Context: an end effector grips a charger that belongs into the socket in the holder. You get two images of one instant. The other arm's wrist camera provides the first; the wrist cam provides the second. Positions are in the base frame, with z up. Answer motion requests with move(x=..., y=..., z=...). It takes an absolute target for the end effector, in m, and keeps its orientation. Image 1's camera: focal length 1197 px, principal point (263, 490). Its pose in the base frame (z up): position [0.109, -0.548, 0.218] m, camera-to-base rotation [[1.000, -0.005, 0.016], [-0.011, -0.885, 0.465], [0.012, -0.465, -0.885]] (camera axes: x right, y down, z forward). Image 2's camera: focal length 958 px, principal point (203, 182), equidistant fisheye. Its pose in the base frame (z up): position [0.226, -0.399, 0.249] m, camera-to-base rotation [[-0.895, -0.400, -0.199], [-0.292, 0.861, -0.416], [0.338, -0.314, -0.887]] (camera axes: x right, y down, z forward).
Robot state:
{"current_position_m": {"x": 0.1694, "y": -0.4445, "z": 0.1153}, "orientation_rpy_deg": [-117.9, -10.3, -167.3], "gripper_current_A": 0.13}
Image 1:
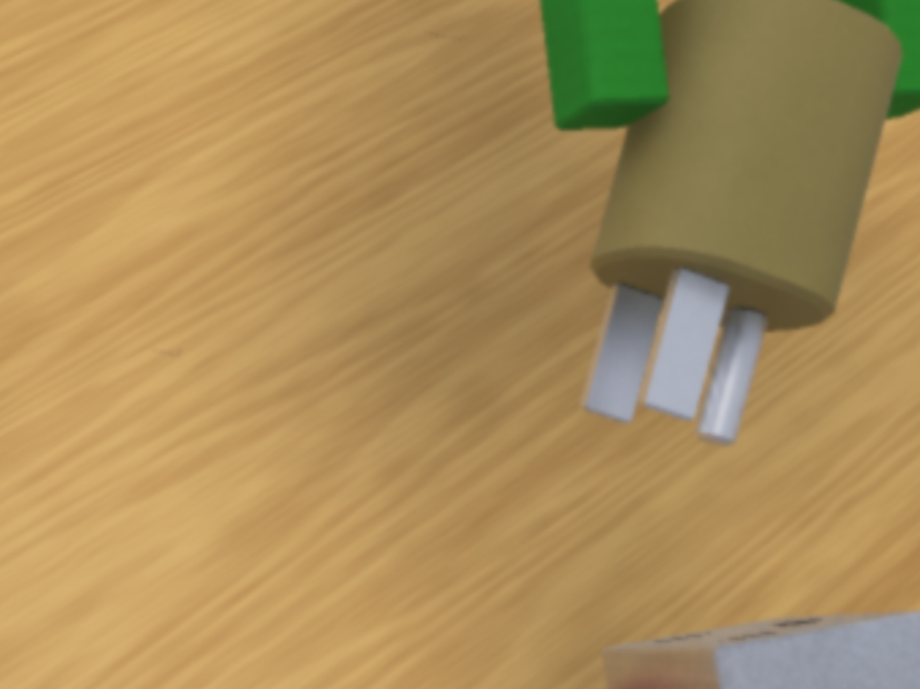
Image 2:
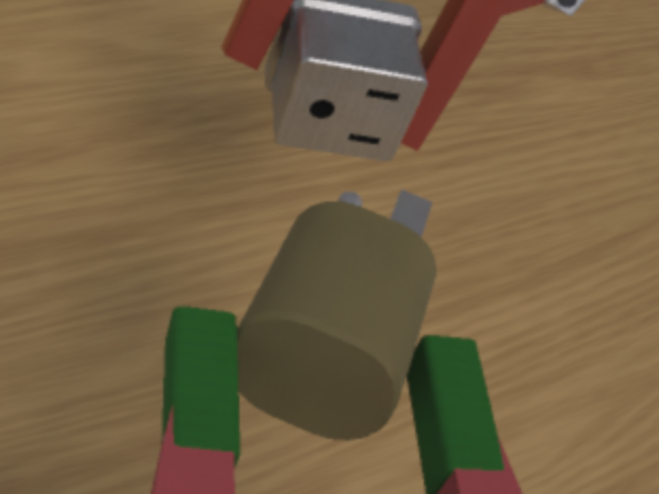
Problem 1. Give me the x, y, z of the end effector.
{"x": 0.1694, "y": -0.4445, "z": 0.1153}
